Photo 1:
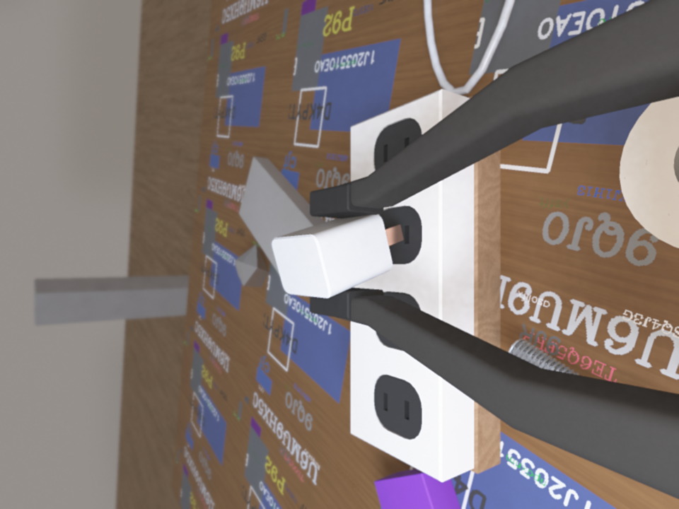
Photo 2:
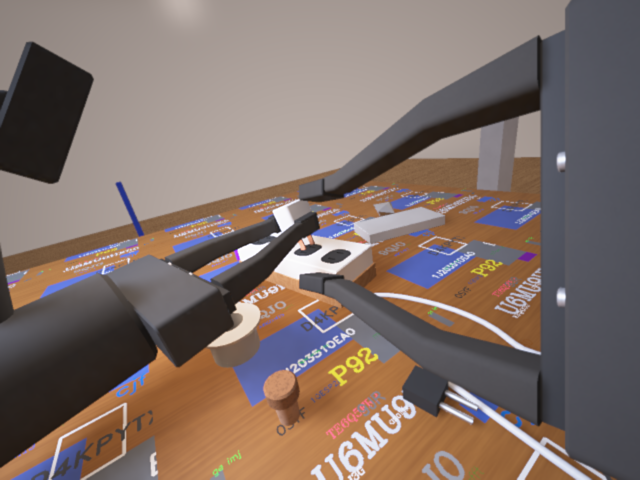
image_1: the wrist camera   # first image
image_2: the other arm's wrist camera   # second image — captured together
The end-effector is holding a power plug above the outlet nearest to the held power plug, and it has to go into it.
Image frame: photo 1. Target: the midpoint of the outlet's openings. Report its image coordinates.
(395, 235)
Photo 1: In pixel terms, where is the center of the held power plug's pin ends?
(390, 232)
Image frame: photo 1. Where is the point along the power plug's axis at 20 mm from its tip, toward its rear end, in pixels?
(353, 246)
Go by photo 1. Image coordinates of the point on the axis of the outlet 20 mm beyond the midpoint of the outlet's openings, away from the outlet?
(357, 233)
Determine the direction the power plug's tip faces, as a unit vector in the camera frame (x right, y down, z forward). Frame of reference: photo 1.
[0.76, -0.29, 0.59]
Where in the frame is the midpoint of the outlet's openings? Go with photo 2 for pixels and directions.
(308, 249)
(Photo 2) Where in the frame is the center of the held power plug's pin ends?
(308, 247)
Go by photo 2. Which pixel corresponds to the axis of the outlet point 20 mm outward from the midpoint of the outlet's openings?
(304, 230)
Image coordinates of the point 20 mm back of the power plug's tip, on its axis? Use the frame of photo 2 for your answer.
(300, 228)
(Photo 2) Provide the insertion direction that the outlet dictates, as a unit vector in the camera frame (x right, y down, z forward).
[0.16, 0.91, 0.38]
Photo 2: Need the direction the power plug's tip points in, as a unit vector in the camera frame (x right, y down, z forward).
[0.39, 0.90, 0.19]
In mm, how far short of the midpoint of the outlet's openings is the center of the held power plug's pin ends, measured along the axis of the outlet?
2.8 mm
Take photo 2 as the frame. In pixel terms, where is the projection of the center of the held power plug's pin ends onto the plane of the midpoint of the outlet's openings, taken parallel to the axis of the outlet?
(309, 249)
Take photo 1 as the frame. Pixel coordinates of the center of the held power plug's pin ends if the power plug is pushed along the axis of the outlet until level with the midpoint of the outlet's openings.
(395, 233)
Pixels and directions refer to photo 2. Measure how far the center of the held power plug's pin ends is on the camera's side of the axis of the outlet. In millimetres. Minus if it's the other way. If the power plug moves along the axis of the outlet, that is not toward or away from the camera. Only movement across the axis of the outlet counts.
0.3
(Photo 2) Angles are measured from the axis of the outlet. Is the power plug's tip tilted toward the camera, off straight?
Yes.
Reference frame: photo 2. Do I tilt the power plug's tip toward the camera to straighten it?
No.
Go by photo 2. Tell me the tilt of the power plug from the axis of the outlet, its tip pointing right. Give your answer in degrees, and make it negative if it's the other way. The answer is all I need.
13
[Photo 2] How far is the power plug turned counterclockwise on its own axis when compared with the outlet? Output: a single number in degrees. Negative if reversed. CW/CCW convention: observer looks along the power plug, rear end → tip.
0
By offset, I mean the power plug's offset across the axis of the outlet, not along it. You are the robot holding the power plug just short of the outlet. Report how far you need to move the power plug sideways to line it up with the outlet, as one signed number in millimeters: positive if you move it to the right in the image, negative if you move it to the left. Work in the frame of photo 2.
-1.1 mm
